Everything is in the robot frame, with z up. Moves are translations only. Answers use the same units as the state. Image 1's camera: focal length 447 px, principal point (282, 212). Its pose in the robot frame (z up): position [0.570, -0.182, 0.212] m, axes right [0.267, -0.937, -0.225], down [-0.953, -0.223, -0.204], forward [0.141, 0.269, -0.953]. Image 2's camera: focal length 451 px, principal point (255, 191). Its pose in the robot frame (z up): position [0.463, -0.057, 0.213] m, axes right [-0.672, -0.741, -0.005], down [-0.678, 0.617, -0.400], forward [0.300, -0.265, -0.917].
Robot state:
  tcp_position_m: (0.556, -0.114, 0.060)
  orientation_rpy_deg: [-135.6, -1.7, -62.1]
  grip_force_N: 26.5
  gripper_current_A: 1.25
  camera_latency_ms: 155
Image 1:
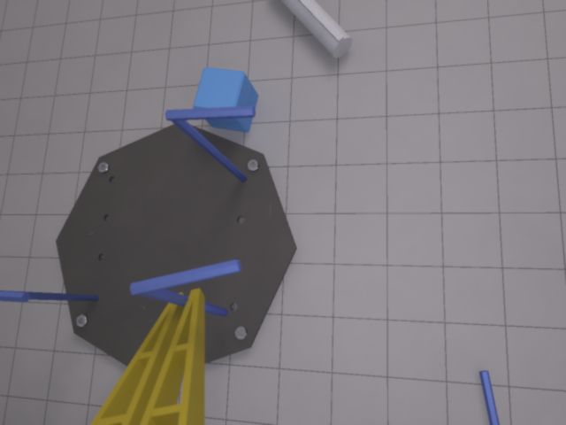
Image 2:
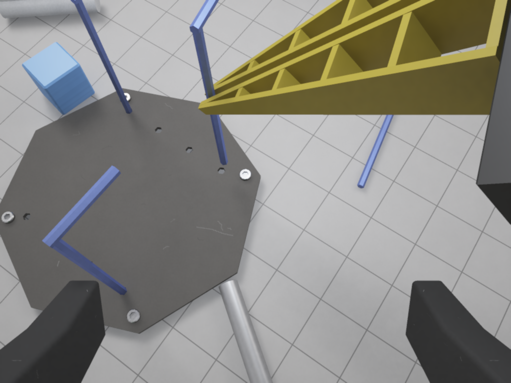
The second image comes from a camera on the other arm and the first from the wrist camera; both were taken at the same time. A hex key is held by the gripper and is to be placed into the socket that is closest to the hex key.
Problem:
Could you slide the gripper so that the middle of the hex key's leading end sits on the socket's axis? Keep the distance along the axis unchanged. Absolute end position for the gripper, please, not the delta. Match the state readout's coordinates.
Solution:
(0.559, -0.113, 0.060)
